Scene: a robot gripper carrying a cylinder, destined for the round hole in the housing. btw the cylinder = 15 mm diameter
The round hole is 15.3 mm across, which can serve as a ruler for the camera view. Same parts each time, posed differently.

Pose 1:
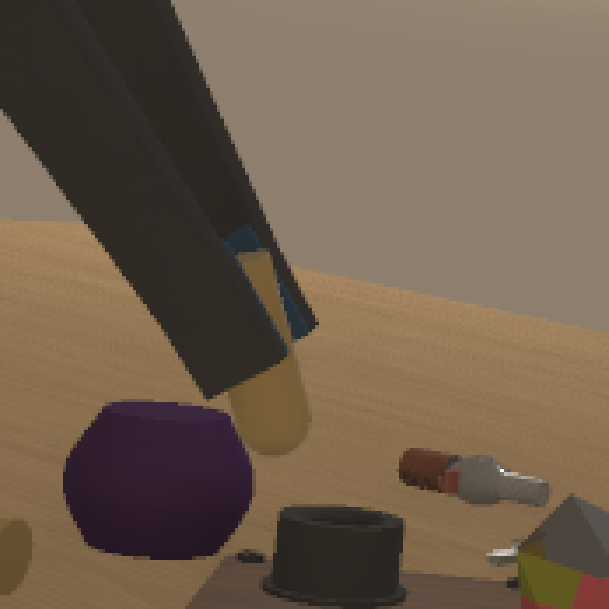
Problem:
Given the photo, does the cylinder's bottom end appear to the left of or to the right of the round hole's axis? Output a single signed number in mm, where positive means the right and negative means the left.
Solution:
-13.2

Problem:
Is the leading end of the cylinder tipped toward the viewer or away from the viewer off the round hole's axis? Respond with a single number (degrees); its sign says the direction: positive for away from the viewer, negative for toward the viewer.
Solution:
4
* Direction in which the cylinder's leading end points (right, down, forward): [0.23, 0.97, 0.12]

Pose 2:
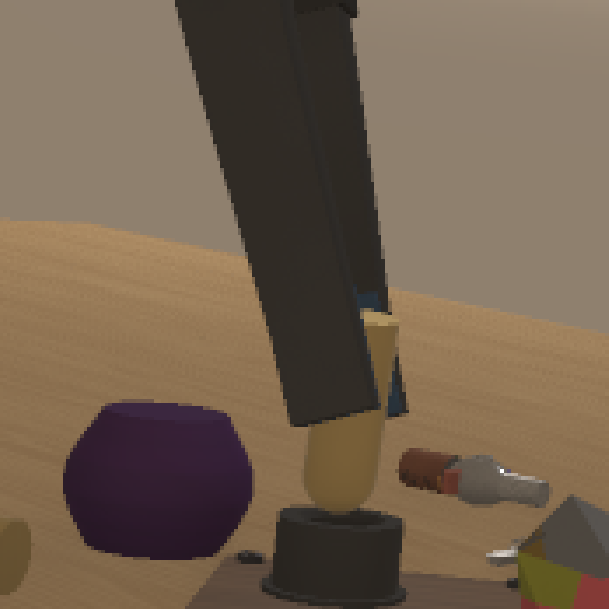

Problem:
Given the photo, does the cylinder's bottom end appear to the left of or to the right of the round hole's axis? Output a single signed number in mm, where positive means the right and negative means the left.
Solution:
-1.5

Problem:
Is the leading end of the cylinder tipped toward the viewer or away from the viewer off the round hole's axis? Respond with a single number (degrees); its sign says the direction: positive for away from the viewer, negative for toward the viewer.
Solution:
5
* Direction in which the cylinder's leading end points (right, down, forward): [-0.15, 0.99, 0.08]

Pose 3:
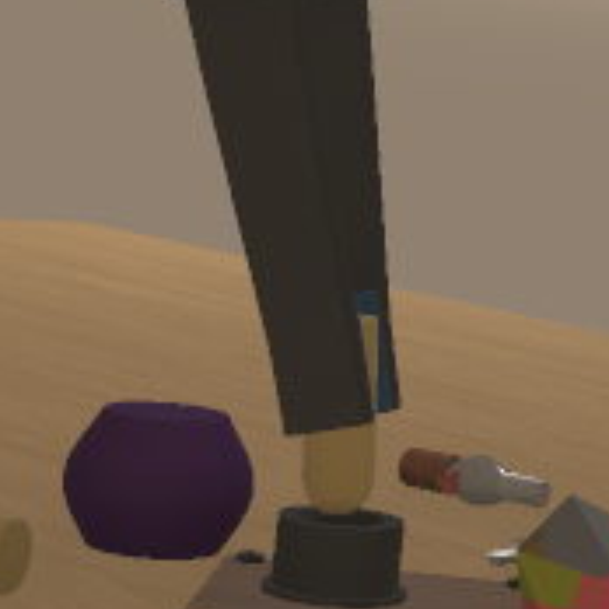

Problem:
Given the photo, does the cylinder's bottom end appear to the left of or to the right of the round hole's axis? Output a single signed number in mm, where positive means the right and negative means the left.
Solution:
-0.9

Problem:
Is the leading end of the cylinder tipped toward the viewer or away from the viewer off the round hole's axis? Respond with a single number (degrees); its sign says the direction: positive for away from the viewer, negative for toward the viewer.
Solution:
2
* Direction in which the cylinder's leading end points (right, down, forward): [-0.03, 1.00, 0.05]

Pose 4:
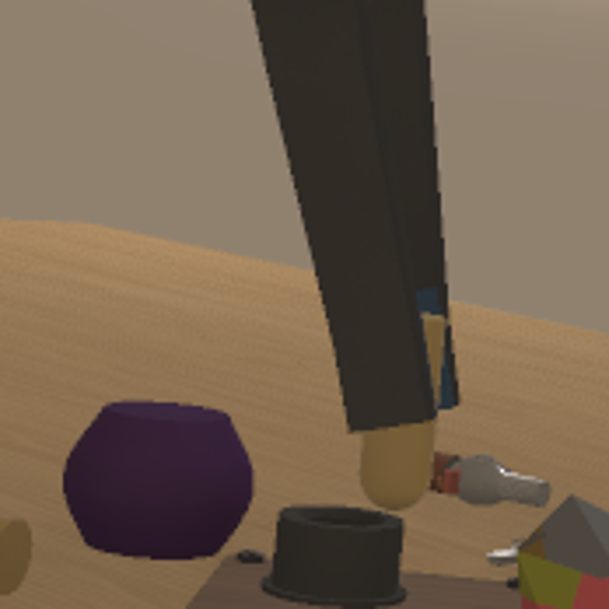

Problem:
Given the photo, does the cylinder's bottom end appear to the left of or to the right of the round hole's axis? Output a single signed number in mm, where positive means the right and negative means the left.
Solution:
10.1

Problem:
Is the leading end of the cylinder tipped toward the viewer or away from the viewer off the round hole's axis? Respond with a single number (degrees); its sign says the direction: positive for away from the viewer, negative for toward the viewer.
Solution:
1
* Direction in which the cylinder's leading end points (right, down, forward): [-0.09, 1.00, 0.01]

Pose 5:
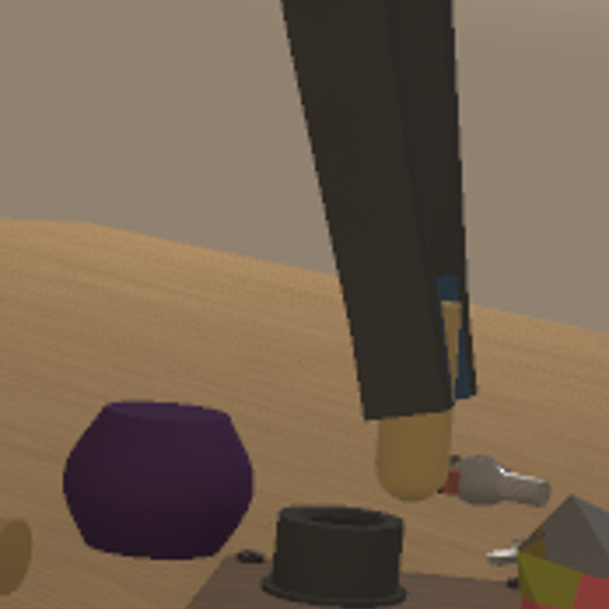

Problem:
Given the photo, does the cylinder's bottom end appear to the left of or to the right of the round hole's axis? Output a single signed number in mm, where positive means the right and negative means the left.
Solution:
13.3

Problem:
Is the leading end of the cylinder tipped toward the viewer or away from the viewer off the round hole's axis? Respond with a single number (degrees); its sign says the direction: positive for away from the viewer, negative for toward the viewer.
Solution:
0
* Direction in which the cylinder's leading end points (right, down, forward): [-0.07, 1.00, 0.00]

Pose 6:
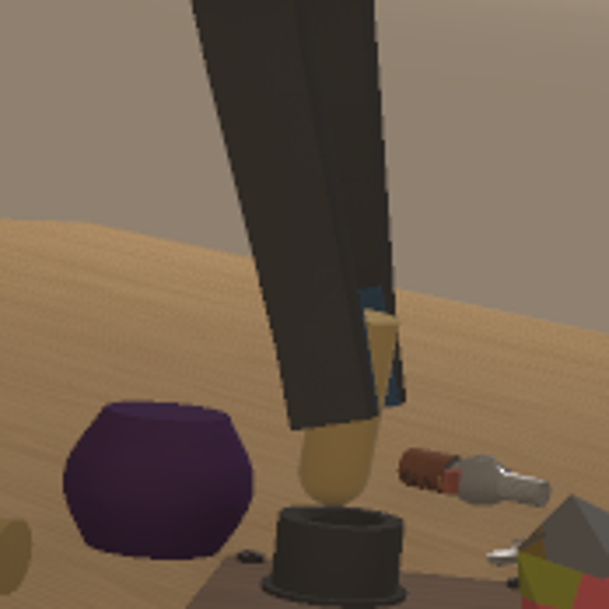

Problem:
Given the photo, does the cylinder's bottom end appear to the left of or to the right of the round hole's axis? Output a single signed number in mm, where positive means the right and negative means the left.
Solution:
-3.2

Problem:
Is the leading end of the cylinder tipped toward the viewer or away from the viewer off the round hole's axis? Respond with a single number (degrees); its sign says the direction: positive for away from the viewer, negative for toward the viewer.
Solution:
4
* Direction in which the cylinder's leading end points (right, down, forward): [-0.20, 0.98, 0.06]
